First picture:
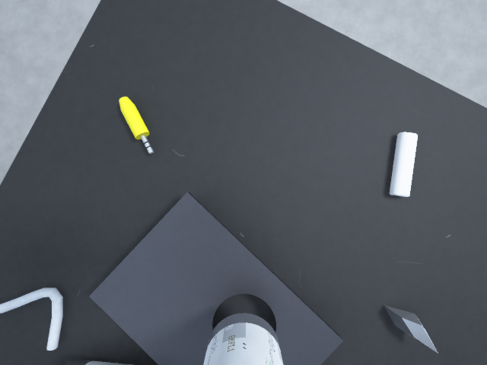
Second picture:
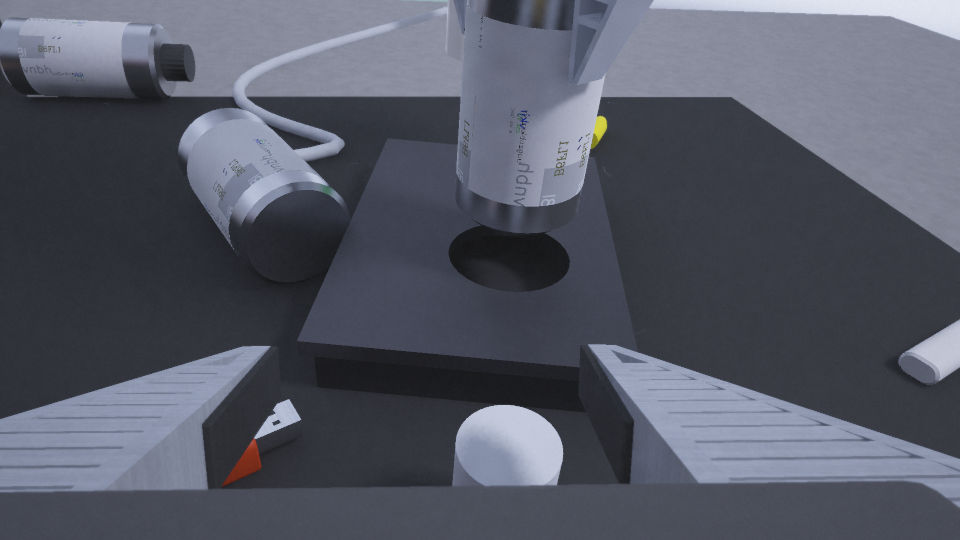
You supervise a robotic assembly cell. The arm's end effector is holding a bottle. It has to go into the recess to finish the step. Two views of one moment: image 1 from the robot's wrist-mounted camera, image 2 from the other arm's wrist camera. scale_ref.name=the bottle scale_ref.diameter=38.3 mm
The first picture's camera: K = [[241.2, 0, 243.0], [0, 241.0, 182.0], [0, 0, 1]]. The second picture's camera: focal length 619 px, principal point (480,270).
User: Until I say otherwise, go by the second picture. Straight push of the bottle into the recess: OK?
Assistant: Yes. It's lined up and straight, so push it straight in.
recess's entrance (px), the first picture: (244,325)
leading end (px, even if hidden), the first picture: (243,346)
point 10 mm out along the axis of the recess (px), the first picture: (243,335)
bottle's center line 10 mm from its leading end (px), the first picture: (243,359)
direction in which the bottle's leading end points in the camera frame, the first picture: [0.00, 0.00, 1.00]
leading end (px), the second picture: (515,204)
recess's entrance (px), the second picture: (509,255)
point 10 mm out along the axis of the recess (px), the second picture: (512,229)
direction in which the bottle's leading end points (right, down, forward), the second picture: [-0.08, 0.80, 0.60]
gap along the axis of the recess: 19.0 mm
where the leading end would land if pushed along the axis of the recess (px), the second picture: (509,255)
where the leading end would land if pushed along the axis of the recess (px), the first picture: (244,325)

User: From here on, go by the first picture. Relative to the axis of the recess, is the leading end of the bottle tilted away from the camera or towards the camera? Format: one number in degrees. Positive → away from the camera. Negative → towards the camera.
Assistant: -1

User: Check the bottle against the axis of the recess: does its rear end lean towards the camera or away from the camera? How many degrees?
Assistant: away, 1°
